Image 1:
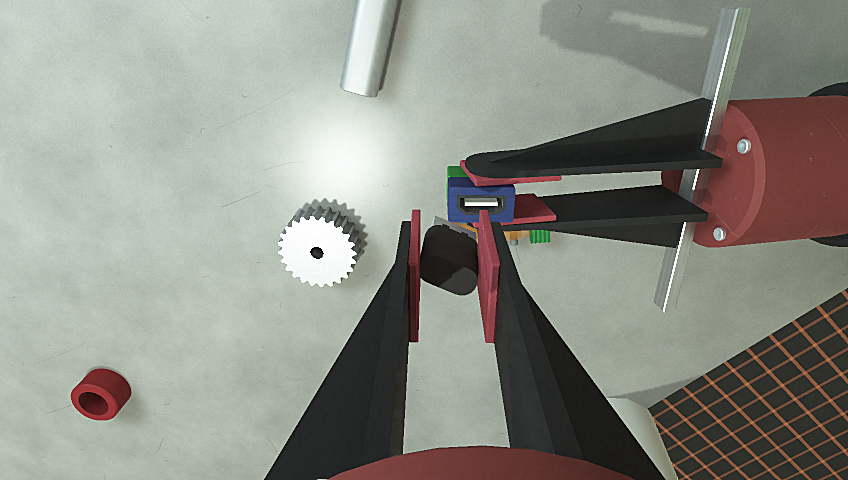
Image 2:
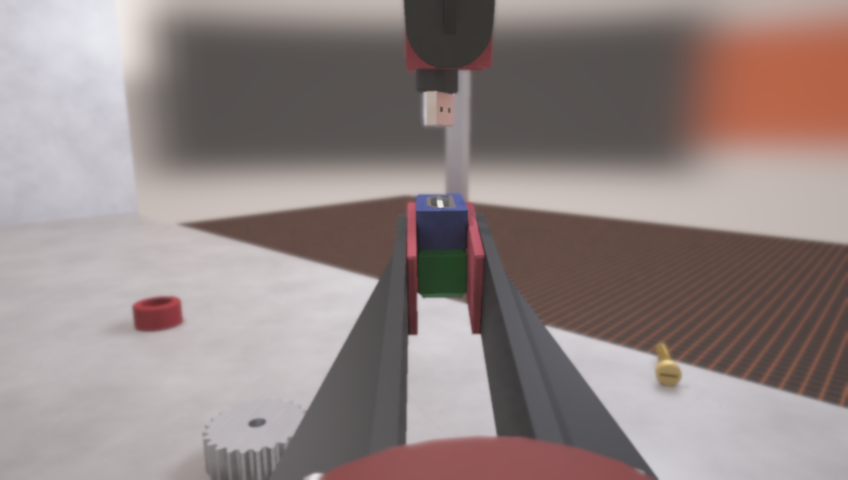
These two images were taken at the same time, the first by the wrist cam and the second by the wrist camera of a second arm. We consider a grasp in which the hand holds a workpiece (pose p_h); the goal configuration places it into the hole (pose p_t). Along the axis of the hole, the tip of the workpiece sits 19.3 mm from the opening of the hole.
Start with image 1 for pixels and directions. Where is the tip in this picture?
(452, 229)
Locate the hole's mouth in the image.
(481, 205)
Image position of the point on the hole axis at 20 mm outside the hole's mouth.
(486, 230)
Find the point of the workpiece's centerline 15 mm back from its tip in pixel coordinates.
(450, 252)
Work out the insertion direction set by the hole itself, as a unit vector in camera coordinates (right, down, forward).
[0.01, -0.45, 0.89]
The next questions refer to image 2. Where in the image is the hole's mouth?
(440, 201)
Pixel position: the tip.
(437, 125)
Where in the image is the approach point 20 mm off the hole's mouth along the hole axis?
(440, 125)
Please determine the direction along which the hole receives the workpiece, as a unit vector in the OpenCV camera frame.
[0.01, 0.96, 0.27]
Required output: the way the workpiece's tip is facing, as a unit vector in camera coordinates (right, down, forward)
[0.01, 0.98, 0.19]
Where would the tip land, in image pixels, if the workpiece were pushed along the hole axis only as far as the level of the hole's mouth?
(438, 194)
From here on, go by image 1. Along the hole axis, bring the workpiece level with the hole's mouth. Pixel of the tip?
(450, 205)
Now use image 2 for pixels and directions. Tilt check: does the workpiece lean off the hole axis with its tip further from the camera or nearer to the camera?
nearer
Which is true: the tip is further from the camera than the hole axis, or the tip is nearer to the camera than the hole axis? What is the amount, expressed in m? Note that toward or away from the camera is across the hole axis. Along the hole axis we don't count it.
further, 0.010 m
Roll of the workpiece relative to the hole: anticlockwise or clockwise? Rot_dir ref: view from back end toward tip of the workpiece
clockwise
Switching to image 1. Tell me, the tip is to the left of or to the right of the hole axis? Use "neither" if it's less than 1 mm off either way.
left
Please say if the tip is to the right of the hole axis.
no
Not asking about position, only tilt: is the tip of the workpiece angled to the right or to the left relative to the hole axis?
right
